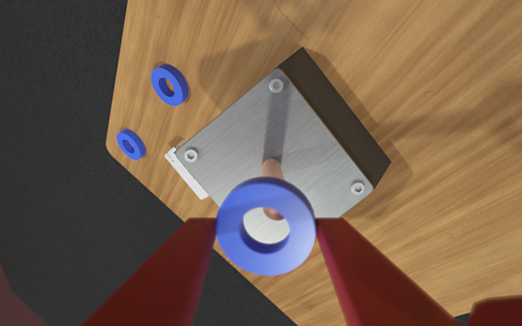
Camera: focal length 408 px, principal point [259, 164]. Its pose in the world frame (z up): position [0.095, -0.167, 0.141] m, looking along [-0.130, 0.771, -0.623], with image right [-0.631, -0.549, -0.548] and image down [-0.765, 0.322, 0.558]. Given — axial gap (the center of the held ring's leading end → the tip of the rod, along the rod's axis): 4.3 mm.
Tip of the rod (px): [277, 208]
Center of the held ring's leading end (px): [267, 221]
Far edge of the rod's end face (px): [278, 216]
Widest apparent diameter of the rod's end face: 16 px
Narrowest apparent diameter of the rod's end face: 15 px
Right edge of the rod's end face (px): [285, 207]
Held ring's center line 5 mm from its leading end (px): [264, 230]
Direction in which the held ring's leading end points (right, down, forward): [0.16, -0.29, 0.94]
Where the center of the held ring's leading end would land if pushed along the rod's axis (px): [267, 216]
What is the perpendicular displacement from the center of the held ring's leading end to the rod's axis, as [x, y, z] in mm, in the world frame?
[-0.1, -2.4, -2.4]
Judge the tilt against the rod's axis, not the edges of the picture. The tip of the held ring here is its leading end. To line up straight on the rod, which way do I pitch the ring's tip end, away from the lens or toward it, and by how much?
Away from the lens, 6°
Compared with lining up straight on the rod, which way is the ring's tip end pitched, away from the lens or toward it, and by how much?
Toward the lens, 6°
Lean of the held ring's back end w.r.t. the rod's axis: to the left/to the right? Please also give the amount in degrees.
10° left
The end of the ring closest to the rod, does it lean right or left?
It leans right.
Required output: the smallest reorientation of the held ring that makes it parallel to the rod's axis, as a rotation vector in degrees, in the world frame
[12, 0, 0]
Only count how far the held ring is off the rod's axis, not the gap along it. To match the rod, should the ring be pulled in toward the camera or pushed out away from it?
Pulled in
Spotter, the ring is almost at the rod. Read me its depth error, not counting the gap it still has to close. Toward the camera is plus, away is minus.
-1.8 mm
